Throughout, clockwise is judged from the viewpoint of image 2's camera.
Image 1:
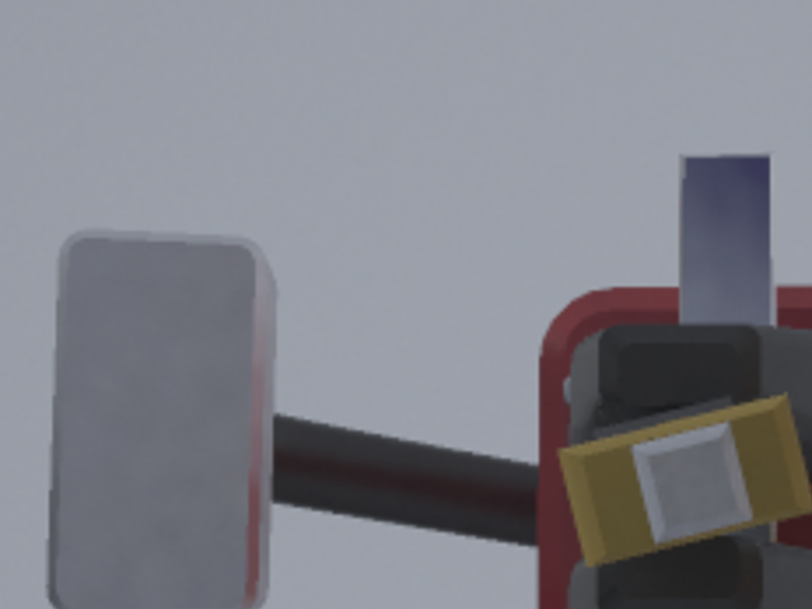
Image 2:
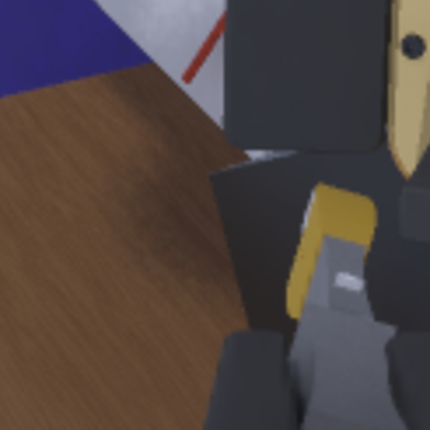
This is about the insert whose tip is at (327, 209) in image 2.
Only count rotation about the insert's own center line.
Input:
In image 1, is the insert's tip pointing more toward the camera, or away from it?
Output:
toward
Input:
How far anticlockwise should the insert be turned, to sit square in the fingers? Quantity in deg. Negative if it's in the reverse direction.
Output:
14
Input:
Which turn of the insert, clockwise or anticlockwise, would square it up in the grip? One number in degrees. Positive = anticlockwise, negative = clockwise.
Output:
14
